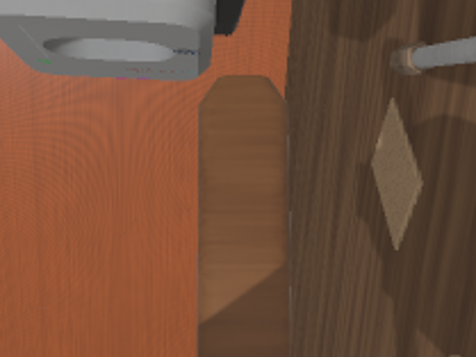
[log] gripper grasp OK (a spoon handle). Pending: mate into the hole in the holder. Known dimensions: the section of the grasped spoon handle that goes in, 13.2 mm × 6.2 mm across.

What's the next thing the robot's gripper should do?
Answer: Tilt the spoon handle's back end 7.7 degrees away from the viewer, pivoting on its leading end. Turn it 3.6 degrees clockwise, as seen from its back end. Move the spoon handle 20 mm to the left. Then guide it straight in.
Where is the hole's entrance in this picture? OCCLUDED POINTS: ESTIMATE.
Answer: (109, 50)
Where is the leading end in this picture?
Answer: (243, 79)
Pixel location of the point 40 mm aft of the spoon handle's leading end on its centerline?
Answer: (244, 354)
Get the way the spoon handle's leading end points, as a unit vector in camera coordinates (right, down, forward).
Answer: [0.00, -0.99, 0.17]
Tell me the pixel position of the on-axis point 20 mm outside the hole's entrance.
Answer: (104, 186)
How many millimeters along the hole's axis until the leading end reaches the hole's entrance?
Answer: 3 mm
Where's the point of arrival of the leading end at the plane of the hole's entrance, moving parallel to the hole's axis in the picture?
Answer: (244, 57)
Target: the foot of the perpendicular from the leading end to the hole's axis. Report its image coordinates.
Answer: (108, 72)
